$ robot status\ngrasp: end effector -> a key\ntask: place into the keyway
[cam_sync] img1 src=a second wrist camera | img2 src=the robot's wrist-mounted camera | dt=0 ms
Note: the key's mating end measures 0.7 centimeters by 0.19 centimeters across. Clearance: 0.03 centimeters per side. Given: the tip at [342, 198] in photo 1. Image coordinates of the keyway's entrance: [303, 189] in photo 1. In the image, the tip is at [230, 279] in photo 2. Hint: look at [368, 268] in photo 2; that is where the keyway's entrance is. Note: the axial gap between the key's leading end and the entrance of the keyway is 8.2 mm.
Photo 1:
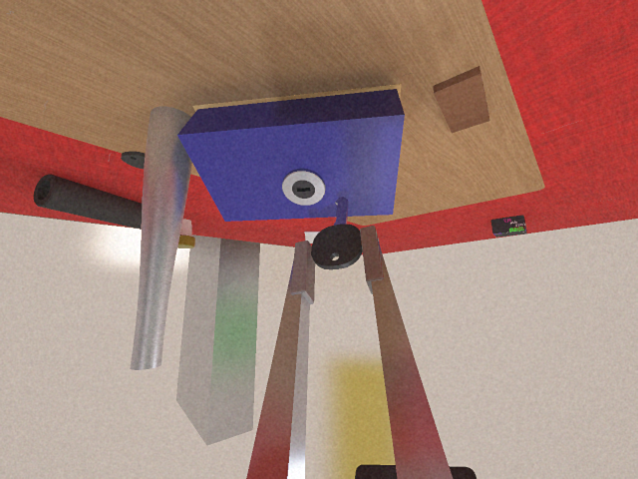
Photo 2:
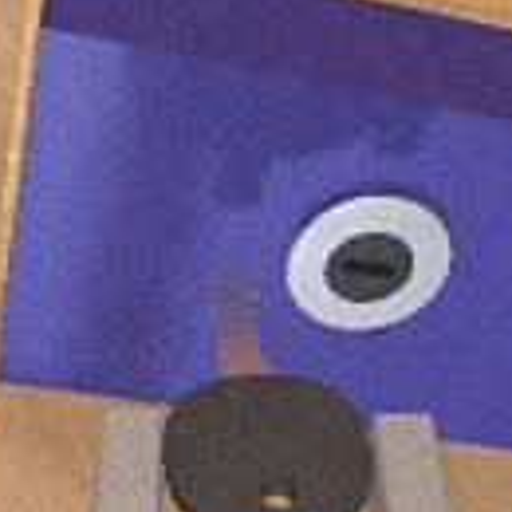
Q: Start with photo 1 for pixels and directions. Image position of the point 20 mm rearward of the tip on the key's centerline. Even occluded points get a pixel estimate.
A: [338, 226]
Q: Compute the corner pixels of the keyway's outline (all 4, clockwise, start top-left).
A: [296, 188], [309, 187], [310, 191], [297, 191]
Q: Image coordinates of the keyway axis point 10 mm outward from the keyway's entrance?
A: [301, 201]
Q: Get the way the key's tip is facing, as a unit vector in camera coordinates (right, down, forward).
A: [0.13, -0.78, 0.62]
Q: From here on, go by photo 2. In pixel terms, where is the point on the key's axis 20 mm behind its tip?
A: [252, 383]
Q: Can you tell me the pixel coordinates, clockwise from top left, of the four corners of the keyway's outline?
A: [346, 257], [396, 266], [390, 279], [341, 271]
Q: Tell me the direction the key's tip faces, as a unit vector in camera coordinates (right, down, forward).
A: [-0.11, -0.73, 0.68]
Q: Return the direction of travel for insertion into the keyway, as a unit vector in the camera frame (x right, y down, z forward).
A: [-0.04, -0.74, 0.67]
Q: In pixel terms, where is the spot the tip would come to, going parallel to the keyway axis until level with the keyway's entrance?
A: [226, 242]
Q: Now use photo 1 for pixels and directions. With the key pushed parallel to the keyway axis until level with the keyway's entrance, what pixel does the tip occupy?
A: [342, 188]
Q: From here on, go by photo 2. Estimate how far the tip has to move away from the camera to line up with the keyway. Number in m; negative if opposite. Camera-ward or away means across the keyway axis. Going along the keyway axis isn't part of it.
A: 0.0095
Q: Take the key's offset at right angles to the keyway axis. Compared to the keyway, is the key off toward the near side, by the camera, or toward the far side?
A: Toward the near side, 9.5 mm.
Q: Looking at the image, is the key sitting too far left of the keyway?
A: Yes
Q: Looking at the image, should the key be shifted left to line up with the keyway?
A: No
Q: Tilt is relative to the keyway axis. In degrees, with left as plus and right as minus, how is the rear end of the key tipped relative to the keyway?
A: -4°
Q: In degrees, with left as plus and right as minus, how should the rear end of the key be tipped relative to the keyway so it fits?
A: +4°
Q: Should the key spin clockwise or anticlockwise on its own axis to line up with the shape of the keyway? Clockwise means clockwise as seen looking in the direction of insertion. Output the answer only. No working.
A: Clockwise
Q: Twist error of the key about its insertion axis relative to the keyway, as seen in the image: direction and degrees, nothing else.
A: counterclockwise 12°
